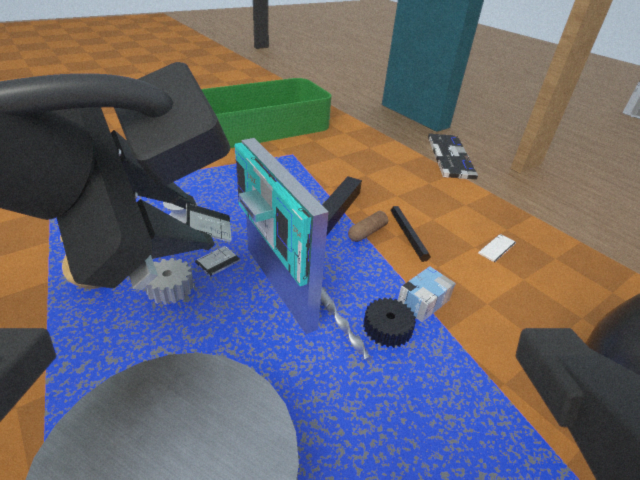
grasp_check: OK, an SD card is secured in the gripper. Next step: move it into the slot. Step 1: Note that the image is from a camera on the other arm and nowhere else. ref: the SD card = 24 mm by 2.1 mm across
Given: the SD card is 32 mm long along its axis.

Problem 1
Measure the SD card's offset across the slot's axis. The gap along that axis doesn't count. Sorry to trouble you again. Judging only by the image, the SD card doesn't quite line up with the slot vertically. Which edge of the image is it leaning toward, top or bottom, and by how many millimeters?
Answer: Bottom, 11 mm

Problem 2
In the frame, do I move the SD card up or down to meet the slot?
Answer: up

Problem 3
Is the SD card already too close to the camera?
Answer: No

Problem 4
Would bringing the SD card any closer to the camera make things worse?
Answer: No

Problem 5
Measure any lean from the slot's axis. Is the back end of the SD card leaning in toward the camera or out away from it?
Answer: toward

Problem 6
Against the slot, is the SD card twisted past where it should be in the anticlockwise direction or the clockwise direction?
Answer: clockwise

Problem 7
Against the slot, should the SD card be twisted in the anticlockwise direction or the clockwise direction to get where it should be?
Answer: anticlockwise

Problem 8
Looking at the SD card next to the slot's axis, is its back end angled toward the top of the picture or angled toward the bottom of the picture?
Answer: Up

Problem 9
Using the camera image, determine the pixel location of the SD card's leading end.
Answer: (230, 228)

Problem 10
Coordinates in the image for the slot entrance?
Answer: (246, 207)

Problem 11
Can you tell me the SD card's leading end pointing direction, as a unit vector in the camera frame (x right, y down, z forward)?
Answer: [0.81, 0.24, 0.54]

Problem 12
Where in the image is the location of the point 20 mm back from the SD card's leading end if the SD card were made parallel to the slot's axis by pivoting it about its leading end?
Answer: (202, 235)

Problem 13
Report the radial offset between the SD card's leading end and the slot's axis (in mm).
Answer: 19
